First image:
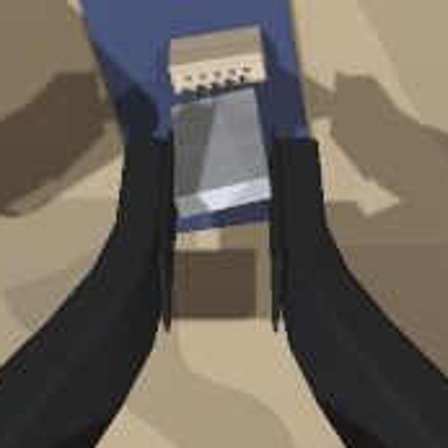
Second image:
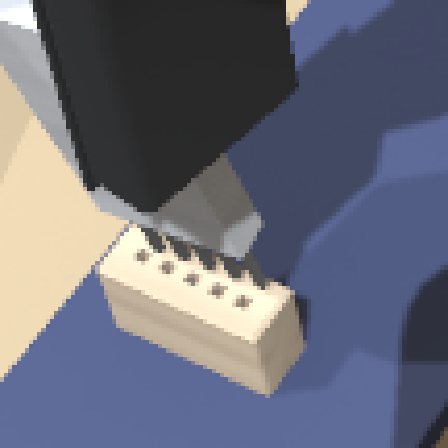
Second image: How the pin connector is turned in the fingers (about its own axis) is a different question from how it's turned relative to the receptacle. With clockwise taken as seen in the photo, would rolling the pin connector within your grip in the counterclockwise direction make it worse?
Yes
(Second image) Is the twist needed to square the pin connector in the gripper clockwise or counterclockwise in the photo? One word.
clockwise
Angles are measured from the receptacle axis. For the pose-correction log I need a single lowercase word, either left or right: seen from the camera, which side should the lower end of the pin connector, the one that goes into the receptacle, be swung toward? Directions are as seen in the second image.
left
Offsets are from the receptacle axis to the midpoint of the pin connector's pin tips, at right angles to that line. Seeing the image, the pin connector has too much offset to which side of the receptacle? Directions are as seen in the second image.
The right
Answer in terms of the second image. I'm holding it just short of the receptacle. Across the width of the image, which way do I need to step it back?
To the left.
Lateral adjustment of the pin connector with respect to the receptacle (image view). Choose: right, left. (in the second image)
Left
